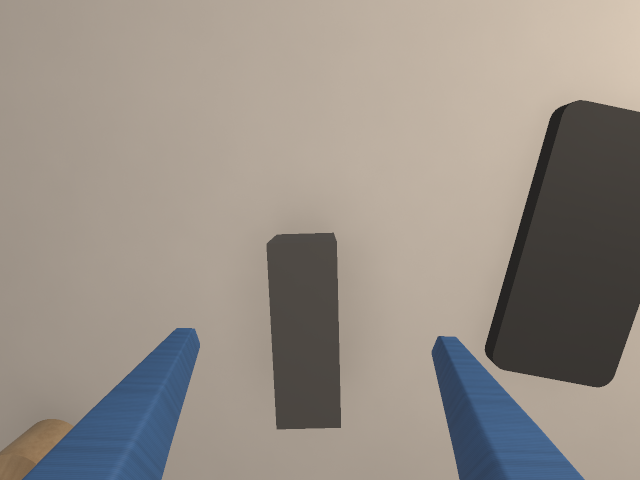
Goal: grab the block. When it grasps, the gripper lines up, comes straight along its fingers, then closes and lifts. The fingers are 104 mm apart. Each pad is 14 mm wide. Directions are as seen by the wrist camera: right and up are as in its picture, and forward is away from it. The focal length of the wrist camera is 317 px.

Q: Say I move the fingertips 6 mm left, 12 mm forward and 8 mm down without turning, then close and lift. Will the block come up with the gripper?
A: No

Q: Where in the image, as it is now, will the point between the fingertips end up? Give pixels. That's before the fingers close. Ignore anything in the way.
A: (304, 348)

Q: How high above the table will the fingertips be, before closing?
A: 43 mm

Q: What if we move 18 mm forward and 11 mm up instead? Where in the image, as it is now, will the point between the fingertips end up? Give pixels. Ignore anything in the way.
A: (316, 305)

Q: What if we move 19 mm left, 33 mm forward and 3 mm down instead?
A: (281, 325)

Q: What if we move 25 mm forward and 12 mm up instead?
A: (316, 302)

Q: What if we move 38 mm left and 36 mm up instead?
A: (228, 258)

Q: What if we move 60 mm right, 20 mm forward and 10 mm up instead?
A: (435, 307)

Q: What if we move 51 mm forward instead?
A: (317, 313)

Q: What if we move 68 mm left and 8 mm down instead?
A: (160, 358)
